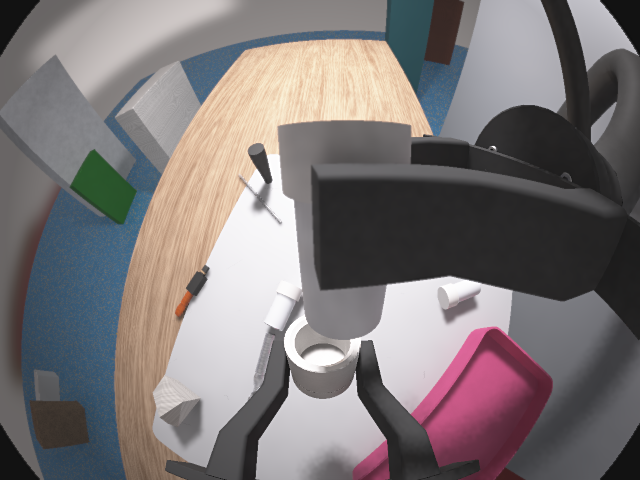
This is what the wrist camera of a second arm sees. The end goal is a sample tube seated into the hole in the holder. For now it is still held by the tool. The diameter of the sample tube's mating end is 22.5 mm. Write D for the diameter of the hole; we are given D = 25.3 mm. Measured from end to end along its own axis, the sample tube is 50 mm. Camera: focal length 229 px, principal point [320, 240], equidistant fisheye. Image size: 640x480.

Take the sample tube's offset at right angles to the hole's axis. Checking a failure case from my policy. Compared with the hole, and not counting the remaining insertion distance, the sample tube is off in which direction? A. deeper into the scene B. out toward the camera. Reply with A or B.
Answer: B
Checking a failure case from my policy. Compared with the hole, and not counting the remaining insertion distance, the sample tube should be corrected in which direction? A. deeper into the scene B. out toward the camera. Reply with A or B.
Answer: A
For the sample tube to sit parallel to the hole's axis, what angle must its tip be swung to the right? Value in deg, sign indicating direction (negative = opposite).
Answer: -1
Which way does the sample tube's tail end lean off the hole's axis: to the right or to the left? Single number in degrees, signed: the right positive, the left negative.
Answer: -1
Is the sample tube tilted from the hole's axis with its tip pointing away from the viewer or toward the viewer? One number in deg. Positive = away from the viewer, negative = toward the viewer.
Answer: -3
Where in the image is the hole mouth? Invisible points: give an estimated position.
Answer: [322, 338]
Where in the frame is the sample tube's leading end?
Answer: [343, 312]
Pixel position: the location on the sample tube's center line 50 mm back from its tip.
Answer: [344, 124]
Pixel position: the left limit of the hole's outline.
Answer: [294, 337]
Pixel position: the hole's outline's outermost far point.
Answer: [323, 317]
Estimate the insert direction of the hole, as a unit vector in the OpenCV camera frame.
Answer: [0.02, 0.87, 0.50]
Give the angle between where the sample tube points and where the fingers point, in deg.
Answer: 91 degrees
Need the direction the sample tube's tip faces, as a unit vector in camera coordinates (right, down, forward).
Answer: [0.04, 0.89, 0.45]
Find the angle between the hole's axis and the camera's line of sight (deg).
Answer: 35 degrees
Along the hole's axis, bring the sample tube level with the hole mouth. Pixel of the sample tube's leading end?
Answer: [338, 367]
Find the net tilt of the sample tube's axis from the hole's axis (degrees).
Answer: 4 degrees
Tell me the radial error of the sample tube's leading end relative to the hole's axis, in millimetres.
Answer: 15.9 mm
